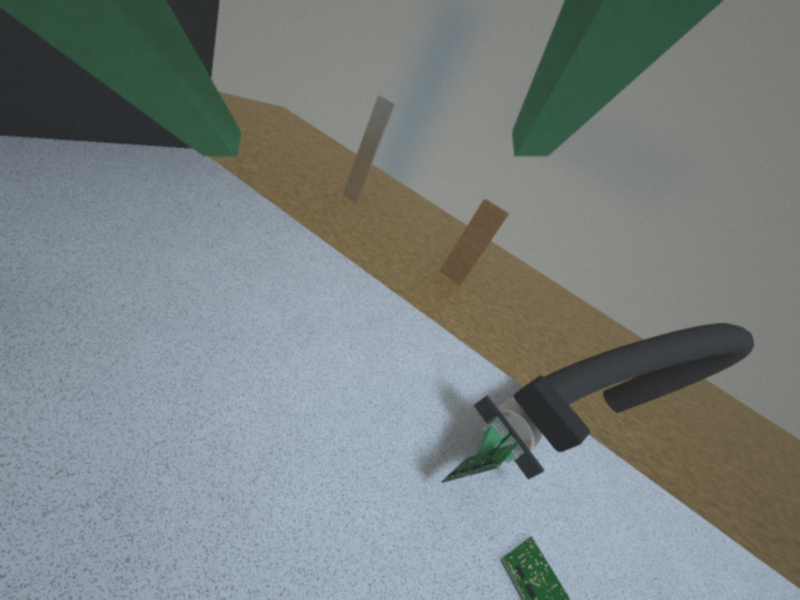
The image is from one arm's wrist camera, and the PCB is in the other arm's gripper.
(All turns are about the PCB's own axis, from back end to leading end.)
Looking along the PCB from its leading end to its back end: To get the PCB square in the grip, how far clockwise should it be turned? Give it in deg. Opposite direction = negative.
-11
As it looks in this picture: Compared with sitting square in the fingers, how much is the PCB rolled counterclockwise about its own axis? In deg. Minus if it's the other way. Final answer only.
-11
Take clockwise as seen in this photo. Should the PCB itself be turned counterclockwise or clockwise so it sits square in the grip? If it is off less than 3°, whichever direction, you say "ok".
Counterclockwise
